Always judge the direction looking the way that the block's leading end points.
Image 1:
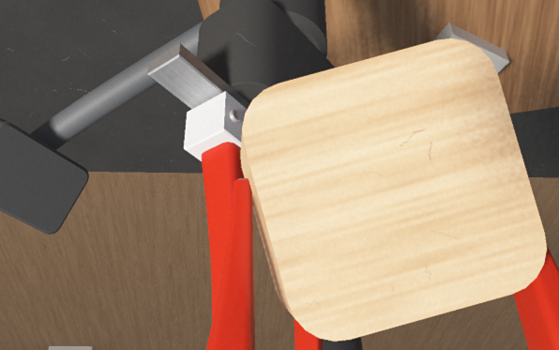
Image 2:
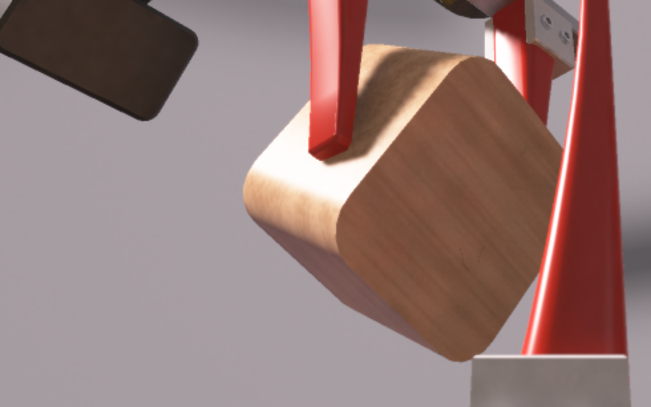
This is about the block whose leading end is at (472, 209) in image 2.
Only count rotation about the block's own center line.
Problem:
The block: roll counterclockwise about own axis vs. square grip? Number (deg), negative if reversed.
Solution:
15
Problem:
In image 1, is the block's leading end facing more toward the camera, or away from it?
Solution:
Away
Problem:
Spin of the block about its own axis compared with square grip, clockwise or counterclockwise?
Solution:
Counterclockwise
